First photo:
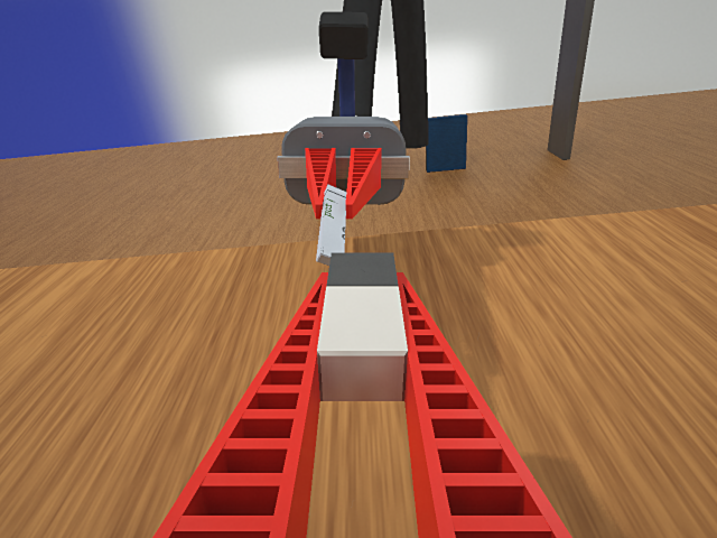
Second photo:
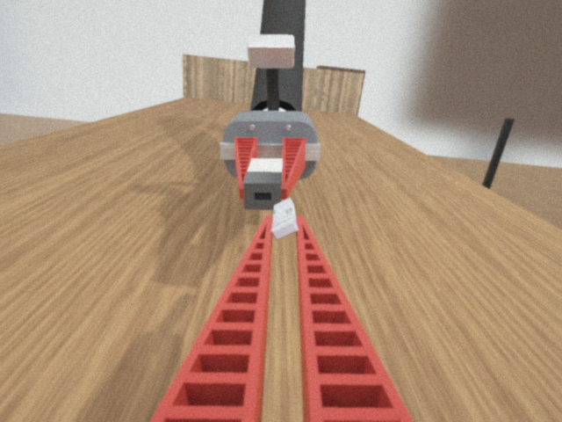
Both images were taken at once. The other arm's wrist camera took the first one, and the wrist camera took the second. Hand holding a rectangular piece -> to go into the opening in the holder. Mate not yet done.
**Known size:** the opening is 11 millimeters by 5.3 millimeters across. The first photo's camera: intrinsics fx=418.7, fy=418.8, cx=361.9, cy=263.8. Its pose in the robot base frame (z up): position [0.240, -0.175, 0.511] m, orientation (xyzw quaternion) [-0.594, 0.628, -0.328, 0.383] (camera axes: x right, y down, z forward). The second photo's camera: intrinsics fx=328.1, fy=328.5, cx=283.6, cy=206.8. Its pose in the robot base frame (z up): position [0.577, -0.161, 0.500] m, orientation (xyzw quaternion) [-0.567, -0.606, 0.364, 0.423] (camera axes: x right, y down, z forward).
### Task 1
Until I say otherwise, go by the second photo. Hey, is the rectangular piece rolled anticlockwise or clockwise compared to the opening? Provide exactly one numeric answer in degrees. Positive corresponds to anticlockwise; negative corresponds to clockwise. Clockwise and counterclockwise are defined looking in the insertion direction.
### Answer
26

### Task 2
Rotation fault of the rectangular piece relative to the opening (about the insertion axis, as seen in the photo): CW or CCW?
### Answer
CCW

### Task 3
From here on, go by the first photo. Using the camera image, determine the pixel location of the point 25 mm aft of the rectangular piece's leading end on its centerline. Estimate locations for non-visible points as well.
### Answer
(332, 227)

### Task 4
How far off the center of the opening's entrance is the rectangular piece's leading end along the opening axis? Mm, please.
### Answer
11.1 mm

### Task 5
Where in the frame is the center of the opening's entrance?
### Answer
(362, 273)

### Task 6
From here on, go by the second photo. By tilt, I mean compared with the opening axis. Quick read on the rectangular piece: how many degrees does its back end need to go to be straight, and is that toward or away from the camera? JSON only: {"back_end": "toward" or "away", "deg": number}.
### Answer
{"back_end": "away", "deg": 12}

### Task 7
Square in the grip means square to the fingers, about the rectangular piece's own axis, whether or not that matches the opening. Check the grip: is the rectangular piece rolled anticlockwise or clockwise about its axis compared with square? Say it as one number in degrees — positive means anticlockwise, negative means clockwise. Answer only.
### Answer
26

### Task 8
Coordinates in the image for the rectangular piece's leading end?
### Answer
(284, 205)

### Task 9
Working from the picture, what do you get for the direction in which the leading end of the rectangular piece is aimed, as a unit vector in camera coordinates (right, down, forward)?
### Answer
[-0.01, -0.20, 0.98]

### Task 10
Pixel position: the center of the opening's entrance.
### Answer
(262, 196)

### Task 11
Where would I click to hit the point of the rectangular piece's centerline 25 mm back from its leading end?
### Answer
(284, 214)

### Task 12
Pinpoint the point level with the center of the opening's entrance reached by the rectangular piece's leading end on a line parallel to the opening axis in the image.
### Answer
(284, 198)

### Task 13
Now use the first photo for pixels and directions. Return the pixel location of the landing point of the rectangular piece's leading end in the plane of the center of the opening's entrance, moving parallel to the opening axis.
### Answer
(327, 275)

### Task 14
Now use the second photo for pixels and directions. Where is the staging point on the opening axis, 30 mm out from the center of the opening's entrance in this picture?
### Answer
(259, 217)

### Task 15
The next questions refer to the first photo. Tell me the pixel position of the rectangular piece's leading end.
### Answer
(329, 262)

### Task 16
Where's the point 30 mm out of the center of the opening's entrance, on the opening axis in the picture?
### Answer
(362, 241)

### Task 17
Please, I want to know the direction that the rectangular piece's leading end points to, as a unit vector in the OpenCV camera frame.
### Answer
[0.01, 0.64, -0.76]

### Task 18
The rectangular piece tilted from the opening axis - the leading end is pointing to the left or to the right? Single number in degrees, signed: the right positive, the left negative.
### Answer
1
